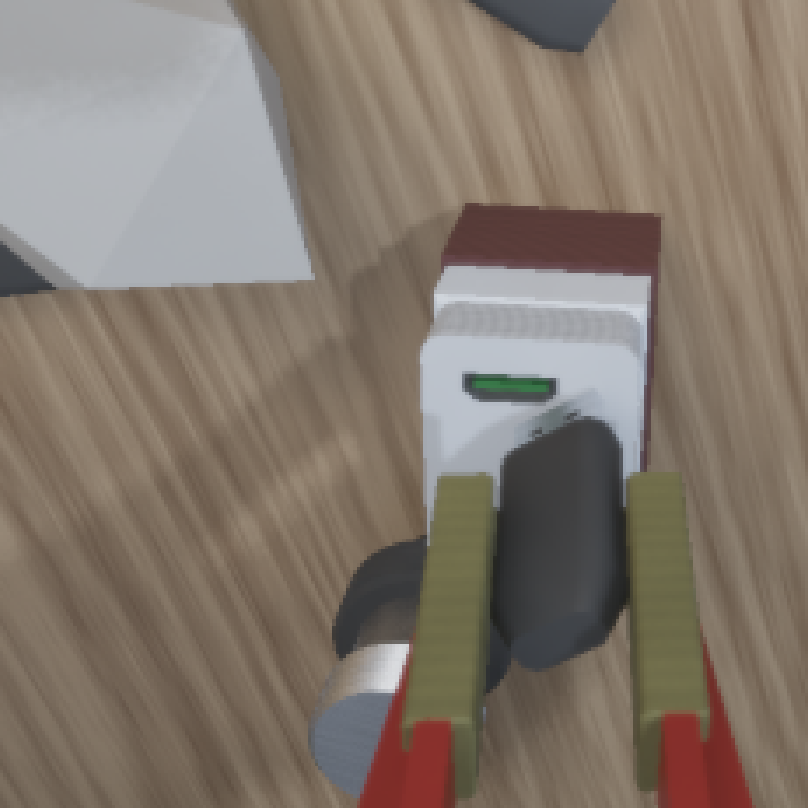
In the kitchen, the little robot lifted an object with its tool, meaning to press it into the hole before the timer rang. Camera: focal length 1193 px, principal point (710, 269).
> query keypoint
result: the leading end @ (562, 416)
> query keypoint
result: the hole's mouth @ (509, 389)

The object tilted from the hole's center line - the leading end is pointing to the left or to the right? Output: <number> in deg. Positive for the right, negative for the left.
-7

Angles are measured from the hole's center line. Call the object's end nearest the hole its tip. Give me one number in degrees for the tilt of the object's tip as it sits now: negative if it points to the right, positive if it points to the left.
+7°

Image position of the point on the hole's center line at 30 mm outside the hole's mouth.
(475, 507)

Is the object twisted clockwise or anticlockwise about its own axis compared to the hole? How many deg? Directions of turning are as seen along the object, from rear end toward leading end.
31° anticlockwise

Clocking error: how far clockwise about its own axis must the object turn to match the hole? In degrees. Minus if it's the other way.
+31

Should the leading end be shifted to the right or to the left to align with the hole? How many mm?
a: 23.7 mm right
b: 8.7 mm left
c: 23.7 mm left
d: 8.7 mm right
b

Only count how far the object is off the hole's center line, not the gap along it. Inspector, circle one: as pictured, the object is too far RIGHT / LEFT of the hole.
Right

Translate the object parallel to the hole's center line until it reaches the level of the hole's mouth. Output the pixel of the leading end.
(562, 414)

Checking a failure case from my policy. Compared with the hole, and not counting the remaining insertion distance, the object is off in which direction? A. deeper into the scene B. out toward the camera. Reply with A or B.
A

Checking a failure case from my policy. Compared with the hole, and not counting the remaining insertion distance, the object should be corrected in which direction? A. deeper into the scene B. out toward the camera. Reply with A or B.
B

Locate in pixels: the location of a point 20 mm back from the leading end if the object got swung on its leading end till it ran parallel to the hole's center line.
(546, 493)

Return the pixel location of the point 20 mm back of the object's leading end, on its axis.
(561, 505)

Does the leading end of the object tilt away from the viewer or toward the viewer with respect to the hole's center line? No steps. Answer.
toward

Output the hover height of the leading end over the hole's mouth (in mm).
0.6
